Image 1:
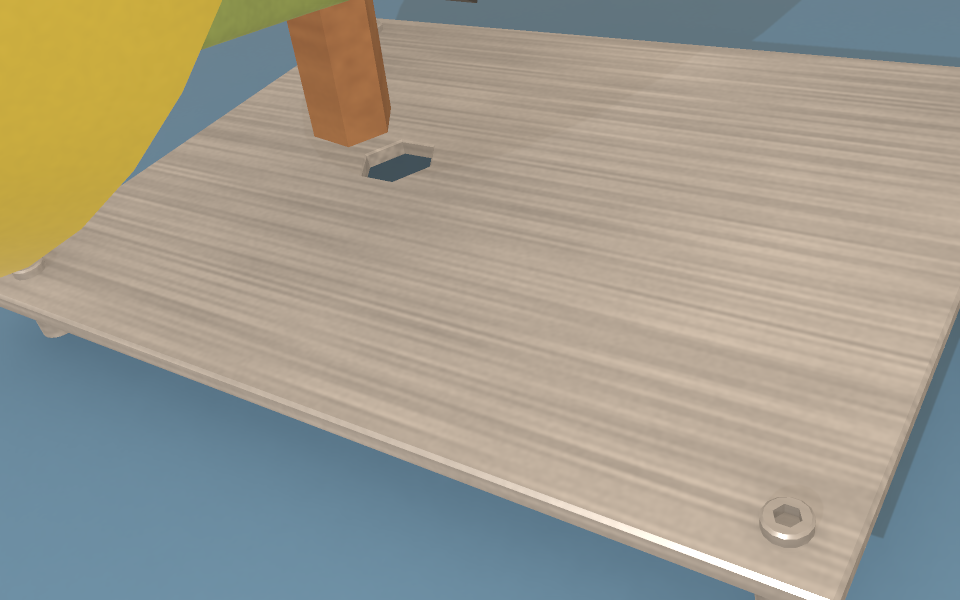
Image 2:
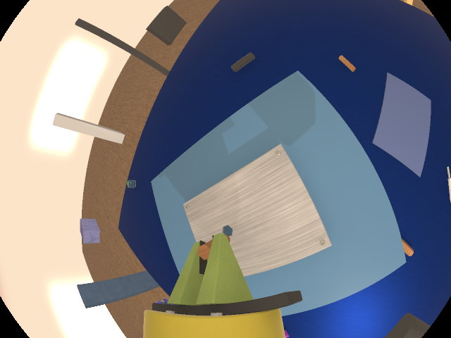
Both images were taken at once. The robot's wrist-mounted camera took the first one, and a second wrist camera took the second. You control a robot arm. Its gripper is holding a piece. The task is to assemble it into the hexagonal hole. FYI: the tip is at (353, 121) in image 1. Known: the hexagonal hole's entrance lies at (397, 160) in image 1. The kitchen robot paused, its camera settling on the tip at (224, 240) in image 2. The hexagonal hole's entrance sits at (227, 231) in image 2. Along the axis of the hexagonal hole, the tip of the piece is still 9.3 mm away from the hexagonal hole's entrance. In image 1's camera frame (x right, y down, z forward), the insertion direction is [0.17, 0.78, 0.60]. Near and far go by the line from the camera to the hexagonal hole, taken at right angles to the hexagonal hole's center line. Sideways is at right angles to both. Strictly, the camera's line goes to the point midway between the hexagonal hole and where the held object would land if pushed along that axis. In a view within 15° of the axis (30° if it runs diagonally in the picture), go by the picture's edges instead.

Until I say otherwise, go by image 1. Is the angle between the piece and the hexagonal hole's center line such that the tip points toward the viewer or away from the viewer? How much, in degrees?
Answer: away, 9°
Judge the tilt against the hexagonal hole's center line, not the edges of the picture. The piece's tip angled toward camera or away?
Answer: away
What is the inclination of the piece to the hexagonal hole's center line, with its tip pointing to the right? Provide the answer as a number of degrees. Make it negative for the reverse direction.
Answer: -4
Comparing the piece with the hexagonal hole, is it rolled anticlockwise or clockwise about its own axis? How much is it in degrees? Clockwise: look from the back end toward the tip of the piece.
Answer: anticlockwise, 1°
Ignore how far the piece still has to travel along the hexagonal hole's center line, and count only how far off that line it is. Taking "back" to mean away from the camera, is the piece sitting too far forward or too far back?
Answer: too far forward
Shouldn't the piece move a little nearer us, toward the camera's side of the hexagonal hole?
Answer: No
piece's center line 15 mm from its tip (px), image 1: (331, 16)
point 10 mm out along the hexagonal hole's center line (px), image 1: (380, 94)
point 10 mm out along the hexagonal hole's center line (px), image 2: (220, 233)
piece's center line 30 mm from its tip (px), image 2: (207, 250)
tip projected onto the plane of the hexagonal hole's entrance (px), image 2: (229, 237)
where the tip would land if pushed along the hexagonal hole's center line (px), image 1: (370, 183)
